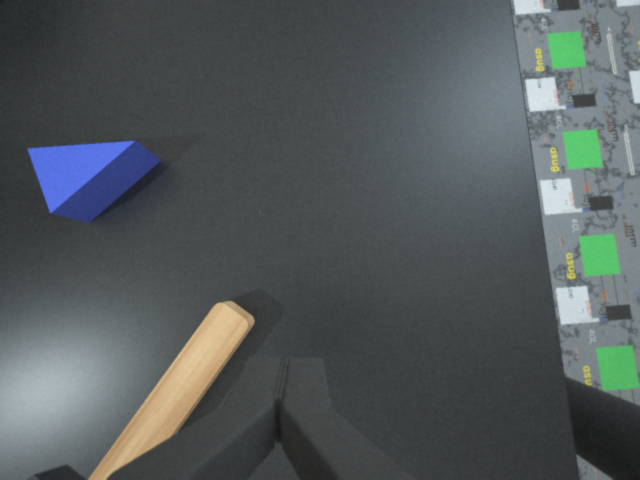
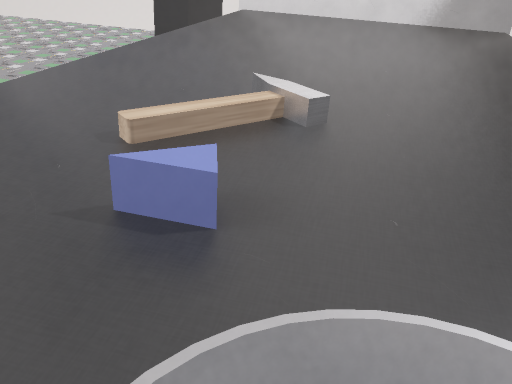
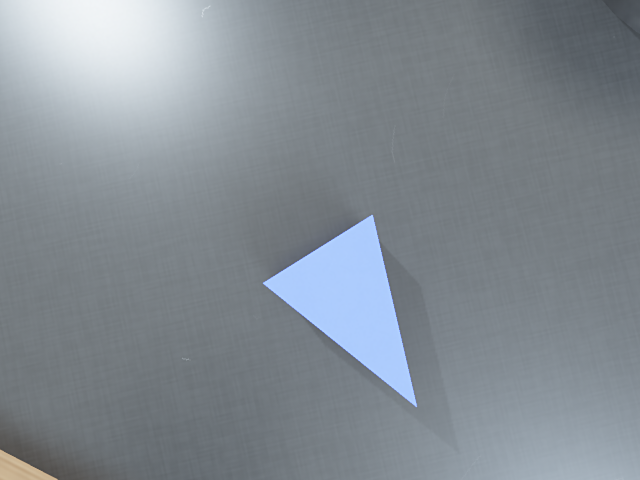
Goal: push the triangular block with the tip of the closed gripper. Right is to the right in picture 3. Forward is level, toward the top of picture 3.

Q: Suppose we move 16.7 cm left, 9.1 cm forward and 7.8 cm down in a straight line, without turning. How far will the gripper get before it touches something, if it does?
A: All the way
